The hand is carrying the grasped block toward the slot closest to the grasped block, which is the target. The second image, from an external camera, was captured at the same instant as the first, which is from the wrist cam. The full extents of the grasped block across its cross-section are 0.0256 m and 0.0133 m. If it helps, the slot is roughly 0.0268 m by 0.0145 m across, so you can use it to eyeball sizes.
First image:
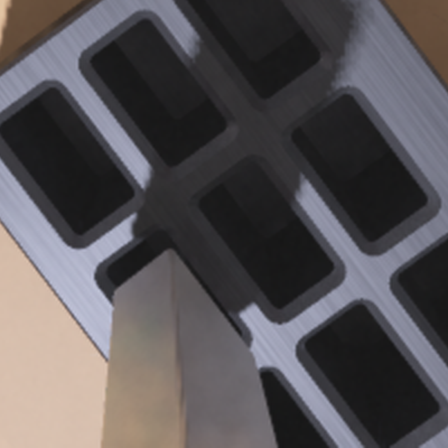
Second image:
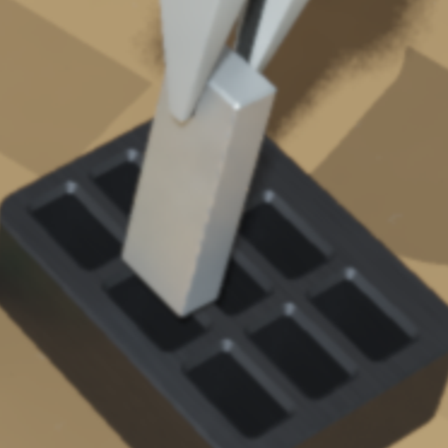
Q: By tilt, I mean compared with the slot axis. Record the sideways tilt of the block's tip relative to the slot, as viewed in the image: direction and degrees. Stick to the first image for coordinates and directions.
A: Left, 4°
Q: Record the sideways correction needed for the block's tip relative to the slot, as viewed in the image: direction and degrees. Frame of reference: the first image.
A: Right, 4°
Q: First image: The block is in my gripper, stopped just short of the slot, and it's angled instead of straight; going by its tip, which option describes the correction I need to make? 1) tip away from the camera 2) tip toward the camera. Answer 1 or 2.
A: 2
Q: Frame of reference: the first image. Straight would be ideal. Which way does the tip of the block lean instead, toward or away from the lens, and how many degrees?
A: Away from the lens, 4°
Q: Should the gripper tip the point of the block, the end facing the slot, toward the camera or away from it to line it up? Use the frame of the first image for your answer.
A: Toward the camera
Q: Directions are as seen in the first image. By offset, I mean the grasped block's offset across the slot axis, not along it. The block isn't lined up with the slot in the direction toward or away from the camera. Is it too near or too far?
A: Too near
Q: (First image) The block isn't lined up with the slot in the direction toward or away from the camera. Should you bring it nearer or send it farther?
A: Farther
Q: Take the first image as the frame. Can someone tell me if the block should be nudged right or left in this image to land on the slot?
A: It should be nudged left.
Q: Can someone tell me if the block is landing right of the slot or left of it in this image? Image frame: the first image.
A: It's landing right of it.
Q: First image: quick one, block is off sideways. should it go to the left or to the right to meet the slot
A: to the left
